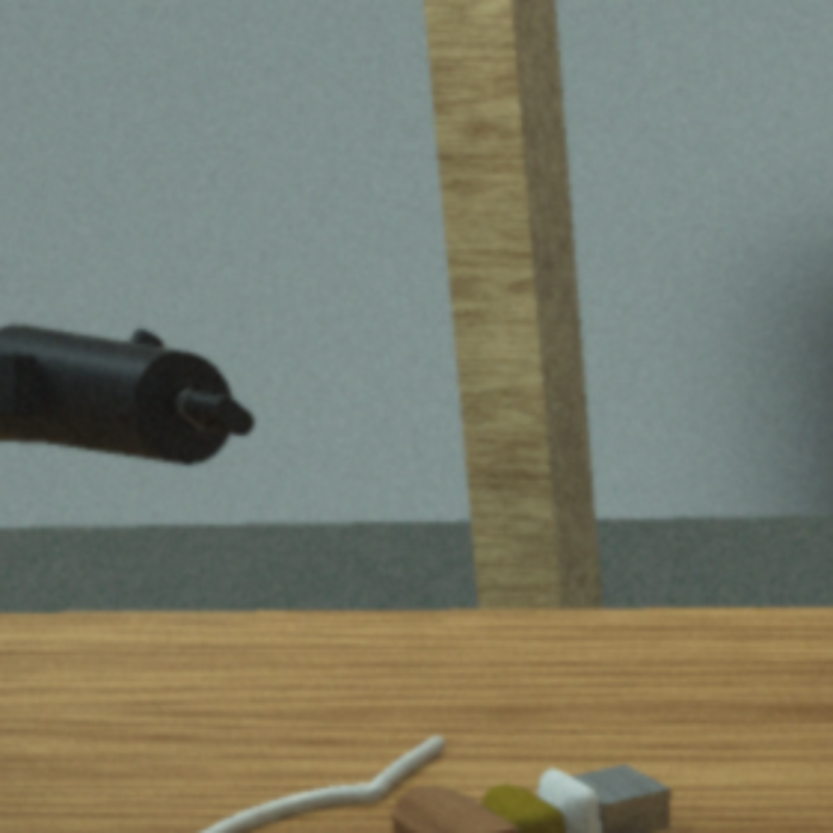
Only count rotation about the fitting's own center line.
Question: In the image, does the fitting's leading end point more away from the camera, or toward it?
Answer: toward
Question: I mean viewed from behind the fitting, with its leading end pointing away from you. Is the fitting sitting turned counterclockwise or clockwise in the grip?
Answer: counterclockwise
